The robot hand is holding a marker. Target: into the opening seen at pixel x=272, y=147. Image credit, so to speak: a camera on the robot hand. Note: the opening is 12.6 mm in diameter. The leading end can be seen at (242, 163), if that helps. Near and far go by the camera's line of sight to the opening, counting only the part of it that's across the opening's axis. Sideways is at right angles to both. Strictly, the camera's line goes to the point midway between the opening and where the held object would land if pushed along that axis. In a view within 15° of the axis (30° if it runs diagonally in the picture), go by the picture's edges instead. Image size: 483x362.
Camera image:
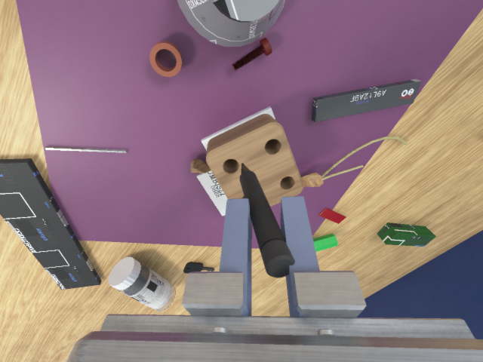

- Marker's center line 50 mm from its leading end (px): (254, 196)
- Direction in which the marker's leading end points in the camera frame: [-0.14, -0.44, 0.89]
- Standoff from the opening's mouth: 2.7 mm
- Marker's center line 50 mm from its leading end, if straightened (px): (252, 197)
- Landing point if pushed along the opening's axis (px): (242, 162)
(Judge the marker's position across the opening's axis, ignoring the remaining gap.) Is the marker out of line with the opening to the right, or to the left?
left
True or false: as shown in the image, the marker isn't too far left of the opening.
False
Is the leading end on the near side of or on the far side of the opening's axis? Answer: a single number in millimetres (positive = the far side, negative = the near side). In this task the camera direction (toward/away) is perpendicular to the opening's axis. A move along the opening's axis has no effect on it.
0.0
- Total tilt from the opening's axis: 2°
